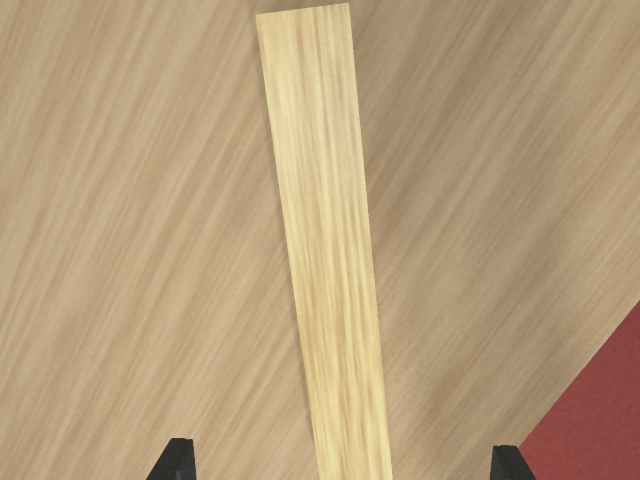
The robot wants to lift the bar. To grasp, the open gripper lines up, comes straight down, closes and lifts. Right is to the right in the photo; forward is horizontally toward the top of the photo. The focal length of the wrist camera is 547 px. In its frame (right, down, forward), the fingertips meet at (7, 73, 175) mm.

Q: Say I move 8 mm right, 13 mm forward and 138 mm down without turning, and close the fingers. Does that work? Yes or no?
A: Yes

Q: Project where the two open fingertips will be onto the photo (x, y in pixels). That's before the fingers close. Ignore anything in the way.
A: (272, 272) and (442, 274)

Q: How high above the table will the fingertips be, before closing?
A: 11 mm
